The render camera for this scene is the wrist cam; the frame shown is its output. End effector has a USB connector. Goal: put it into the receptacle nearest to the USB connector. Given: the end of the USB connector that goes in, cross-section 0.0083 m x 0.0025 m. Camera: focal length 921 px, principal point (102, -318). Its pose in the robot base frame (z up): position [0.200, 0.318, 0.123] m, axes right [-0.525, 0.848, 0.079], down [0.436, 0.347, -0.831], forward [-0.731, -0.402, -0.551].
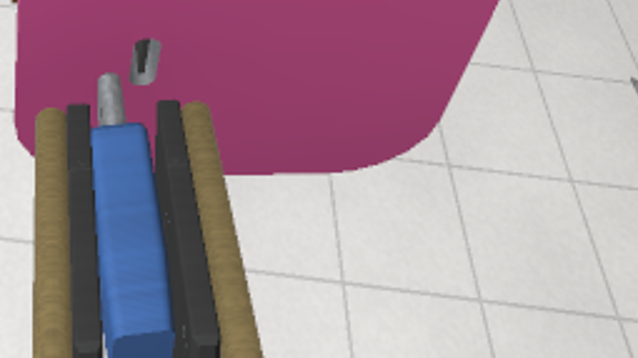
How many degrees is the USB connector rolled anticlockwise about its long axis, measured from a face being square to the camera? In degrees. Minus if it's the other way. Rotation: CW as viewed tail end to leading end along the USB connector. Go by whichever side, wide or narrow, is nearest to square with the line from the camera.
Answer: -5

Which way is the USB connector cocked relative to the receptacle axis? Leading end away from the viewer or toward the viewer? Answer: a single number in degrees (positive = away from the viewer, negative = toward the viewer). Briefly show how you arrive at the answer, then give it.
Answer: If it were straight, the USB connector would be seen about 58° from end-on
It's seen about 58° from end-on
Its tail end leans 58 - 58 = 0°
Final answer: 0

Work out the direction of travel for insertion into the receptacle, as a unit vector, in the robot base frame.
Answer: [-0.82, -0.57, 0.00]

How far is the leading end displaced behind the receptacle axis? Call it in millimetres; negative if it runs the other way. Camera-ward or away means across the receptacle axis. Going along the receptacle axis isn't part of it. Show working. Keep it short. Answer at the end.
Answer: Leading end at (108, 93), receptacle at (144, 62)
Gap along the axis ≈ 2.3 mm
Pushed straight in, it lands at (107, 74)
Its miss has a component of 8.6 px away from the viewer
Scale that way ≈ 5.23 px/mm
Offset = 8.6 / 5.23 = 1.6 mm
Final answer: 1.6

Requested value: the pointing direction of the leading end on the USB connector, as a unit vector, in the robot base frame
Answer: [-0.79, -0.62, 0.00]

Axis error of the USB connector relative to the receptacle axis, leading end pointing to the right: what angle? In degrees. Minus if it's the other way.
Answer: -3

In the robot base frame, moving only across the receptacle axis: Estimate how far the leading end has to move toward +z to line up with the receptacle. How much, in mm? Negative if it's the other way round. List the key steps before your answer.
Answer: Move to the right ≈ 4.4 mm, along [-0.57, 0.81, 0.14]
Move away from the viewer ≈ -1.6 mm, along [-0.08, 0.12, -0.99]
z: 4.4 × 0.14 + -1.6 × -0.99 = 2.2 mm
Final answer: 2.2

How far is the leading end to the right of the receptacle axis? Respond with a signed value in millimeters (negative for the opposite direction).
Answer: -4.4

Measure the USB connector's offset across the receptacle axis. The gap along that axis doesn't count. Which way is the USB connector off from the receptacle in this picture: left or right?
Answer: left

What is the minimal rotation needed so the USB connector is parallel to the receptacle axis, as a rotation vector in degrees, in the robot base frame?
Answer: [0, 0, -3]
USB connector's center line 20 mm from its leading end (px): (133, 289)
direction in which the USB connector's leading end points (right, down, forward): [-0.11, -0.55, 0.82]
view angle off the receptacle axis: 57°
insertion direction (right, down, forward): [-0.05, -0.56, 0.83]
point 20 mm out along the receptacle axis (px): (164, 251)
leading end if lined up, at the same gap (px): (146, 81)
